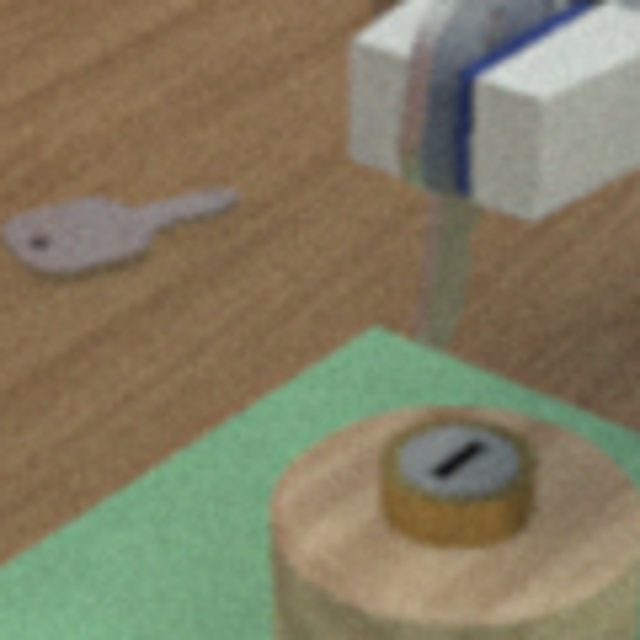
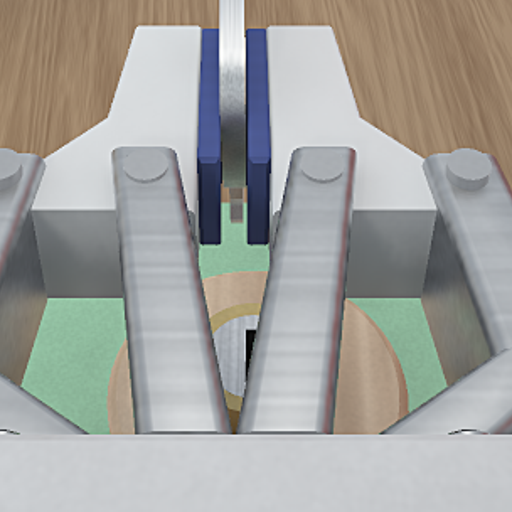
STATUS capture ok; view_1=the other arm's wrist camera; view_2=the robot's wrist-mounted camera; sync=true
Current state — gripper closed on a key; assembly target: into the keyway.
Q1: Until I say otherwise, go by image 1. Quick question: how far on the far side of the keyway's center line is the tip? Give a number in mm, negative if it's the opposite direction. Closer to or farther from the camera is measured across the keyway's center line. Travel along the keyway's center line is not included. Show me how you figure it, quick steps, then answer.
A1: Image 1: tip at (436, 347), keyway at (458, 460)
Image 2: tip at (237, 215), keyway at (254, 355)
Let g be the gap along the axis, d the offset away from image 1's camera, and s the offset to the right in image 1
s ≈ -2.9 mm
In image 1 it looks 12.8 mm out along the axis: 0.83 g + 0.56 d = 12.8
In image 2 it looks 19.3 mm out along the axis: 0.57 g - 0.66 d - 0.49 s = 19.3
Solving: g = 21.3 mm, d = -8.7 mm
=> -8.7
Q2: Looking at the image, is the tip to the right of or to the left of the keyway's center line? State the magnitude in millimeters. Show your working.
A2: Tip at (436, 347), keyway at (458, 460)
Gap along the axis ≈ 21.3 mm
Pushed straight in, it lands at (433, 501)
Its miss has a component of 24.2 px to the left
Scale that way ≈ 8.33 px/mm
Offset = 24.2 / 8.33 = 2.9 mm
=> Left, 2.9 mm
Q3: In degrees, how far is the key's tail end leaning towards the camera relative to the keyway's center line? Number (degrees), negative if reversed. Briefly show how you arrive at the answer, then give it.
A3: If it were straight, the key would be seen about 59° from end-on
It's seen about 67° from end-on
Its tail end leans 67 - 59 = 8° further from the camera, so its tip points nearer to the camera
=> -8
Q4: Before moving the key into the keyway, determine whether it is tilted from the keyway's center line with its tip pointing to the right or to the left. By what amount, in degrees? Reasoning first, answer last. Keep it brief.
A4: Tip at (436, 347)
30 mm back along its center line: (473, 92)
If it were straight, that would be at (441, 104)
The difference has a component of 32.1 px to the right
At about 9.36 px/mm, that's 32.1 / 9.36 = 3.4 mm
Its tail end leans asin(3.4 / 30) = 7° that way, so its tip points to the left
=> Left, 7 degrees
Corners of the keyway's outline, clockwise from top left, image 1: (427, 473), (473, 440), (489, 447), (443, 481)
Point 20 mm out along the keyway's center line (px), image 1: (462, 318)
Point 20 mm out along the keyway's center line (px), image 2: (255, 269)
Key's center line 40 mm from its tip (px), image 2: (232, 32)
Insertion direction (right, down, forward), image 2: [0.00, 0.79, 0.62]
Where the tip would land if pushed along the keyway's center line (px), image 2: (236, 307)
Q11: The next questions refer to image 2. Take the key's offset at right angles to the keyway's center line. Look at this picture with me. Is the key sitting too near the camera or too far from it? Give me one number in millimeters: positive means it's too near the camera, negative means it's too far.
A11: -8.8 mm
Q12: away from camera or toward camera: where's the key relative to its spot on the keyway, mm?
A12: away from camera, 8.8 mm
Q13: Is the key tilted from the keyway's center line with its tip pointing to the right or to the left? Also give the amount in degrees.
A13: Right, 1 degree
